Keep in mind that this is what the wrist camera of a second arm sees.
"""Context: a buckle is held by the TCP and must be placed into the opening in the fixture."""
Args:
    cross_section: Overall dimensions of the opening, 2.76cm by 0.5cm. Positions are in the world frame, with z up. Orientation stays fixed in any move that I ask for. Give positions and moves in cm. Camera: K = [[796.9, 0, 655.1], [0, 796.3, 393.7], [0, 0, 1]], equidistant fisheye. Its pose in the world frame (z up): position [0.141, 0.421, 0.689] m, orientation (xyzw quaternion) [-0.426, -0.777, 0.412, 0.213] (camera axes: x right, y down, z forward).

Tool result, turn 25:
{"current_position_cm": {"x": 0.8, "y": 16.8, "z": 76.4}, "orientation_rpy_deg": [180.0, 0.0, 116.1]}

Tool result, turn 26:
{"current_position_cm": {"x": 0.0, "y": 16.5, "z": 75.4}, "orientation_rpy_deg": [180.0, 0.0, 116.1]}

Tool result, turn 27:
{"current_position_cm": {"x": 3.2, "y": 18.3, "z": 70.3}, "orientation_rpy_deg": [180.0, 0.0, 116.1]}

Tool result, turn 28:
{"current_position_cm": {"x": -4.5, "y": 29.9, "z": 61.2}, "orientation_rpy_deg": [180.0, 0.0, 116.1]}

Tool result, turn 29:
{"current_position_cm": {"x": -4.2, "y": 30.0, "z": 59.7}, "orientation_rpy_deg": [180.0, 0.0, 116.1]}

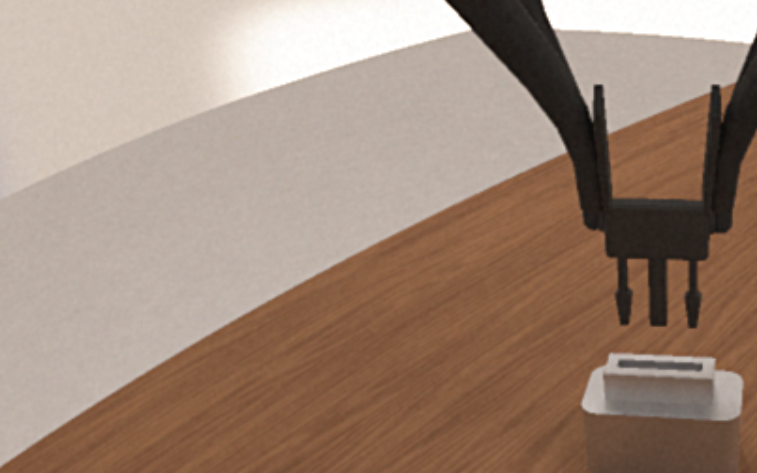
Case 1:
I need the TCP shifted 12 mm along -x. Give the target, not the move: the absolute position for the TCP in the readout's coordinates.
{"x": -5.4, "y": 30.0, "z": 59.7}
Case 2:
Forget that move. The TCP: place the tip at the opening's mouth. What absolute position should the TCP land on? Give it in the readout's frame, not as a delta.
{"x": -4.2, "y": 30.0, "z": 58.2}
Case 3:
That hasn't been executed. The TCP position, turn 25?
{"x": 0.8, "y": 16.8, "z": 76.4}
